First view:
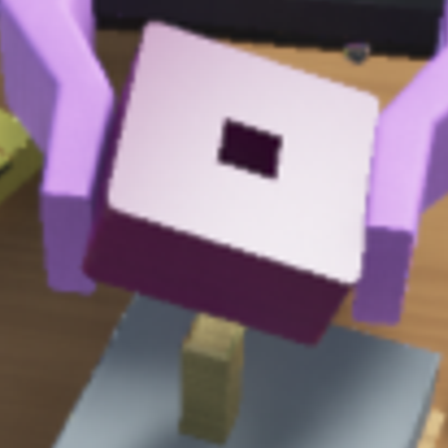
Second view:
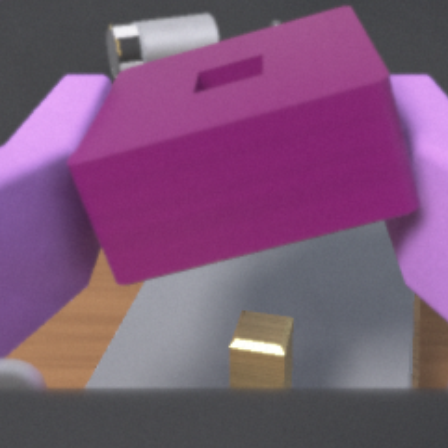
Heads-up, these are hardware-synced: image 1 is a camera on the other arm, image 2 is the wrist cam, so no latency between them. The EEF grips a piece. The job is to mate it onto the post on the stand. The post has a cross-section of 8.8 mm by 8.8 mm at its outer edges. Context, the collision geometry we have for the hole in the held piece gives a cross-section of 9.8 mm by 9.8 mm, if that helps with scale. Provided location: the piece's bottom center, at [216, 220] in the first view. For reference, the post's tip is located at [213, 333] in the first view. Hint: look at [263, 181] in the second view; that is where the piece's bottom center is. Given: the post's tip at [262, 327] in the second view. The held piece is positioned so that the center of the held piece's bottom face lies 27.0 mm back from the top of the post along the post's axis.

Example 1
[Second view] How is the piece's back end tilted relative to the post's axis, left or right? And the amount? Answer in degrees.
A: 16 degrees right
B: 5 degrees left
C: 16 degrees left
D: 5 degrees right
C
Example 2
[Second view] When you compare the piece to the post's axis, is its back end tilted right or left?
left
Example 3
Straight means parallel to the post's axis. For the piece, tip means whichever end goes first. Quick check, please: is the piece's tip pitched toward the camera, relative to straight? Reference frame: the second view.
Yes
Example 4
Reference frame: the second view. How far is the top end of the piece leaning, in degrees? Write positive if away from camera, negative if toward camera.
+4°
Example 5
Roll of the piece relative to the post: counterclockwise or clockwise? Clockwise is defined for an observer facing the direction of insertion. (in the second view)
counterclockwise
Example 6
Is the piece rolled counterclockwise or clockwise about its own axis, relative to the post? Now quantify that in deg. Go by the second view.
13 degrees counterclockwise
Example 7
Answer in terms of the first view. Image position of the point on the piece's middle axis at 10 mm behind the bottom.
[235, 180]
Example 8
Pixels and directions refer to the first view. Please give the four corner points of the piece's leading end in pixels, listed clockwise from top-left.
[120, 95], [341, 168], [318, 350], [78, 277]
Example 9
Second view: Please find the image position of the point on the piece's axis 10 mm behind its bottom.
[244, 120]
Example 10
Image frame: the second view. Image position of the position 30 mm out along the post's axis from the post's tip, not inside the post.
[262, 163]
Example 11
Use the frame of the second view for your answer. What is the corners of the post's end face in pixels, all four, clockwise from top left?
[245, 310], [287, 316], [279, 345], [236, 339]
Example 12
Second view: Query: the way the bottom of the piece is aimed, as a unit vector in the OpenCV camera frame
[0.28, 0.91, 0.31]
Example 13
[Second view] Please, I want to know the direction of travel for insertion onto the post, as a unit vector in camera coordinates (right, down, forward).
[0.00, 0.92, 0.39]
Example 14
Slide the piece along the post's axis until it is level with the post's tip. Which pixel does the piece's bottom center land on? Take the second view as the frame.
[263, 327]
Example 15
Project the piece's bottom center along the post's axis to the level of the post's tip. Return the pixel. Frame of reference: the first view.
[212, 333]
